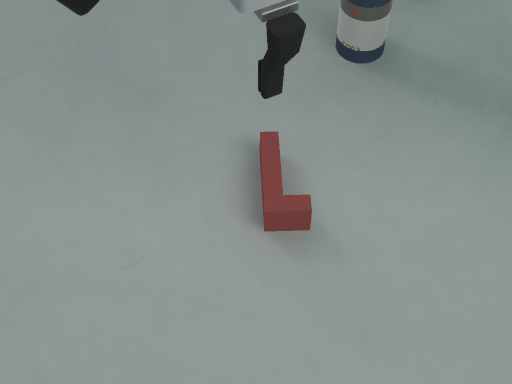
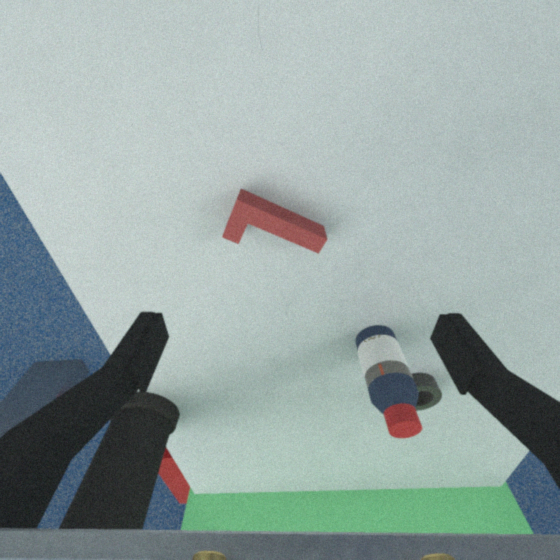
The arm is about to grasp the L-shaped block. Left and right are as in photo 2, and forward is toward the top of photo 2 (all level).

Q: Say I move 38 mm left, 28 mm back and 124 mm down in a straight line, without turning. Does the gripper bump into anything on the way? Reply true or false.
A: false
